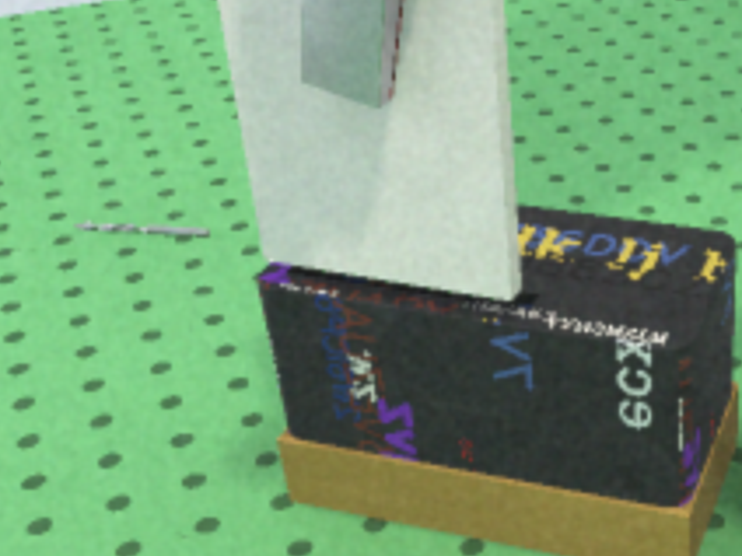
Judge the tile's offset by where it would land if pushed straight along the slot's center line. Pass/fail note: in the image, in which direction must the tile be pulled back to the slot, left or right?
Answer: Right
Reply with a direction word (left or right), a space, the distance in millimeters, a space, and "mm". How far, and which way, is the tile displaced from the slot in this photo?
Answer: left 4.0 mm
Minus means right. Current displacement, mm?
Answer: 4.0 mm
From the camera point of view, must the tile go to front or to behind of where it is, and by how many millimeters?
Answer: To behind, 5.1 mm
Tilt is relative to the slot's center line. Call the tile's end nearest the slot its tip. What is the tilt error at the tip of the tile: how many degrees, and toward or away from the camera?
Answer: 2° toward the camera
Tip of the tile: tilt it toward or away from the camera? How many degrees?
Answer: Away, 2°
